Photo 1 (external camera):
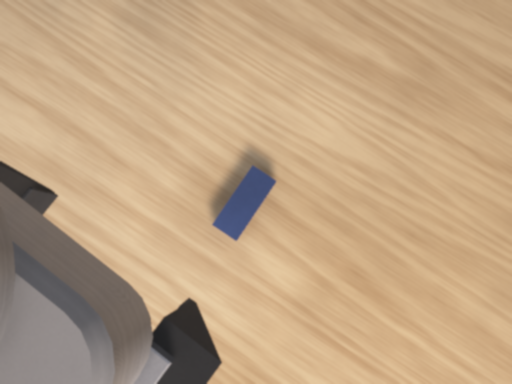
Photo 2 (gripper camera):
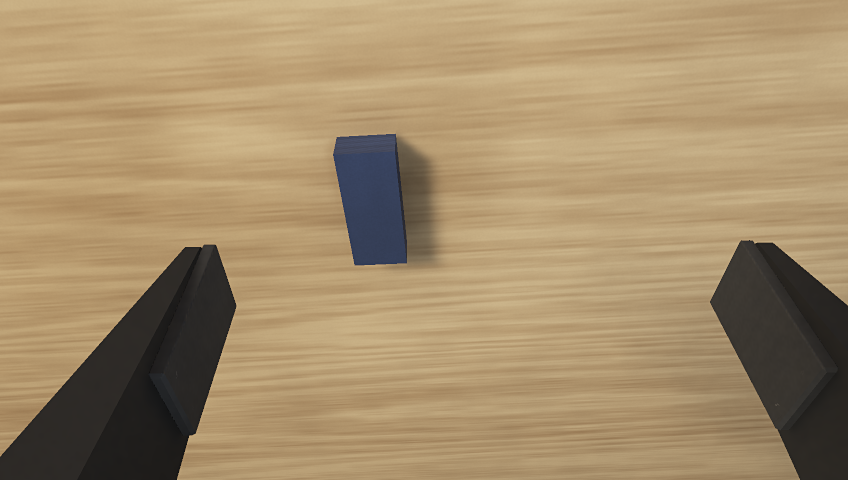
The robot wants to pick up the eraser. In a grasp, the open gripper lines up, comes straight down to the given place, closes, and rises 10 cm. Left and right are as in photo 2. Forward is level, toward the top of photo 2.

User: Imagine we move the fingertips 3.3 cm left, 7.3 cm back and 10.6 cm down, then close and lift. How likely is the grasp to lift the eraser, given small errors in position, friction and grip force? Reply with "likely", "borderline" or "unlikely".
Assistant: unlikely

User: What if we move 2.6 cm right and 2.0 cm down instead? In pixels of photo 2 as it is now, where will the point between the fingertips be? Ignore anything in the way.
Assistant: (591, 206)

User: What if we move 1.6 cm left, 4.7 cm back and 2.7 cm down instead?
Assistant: (401, 324)
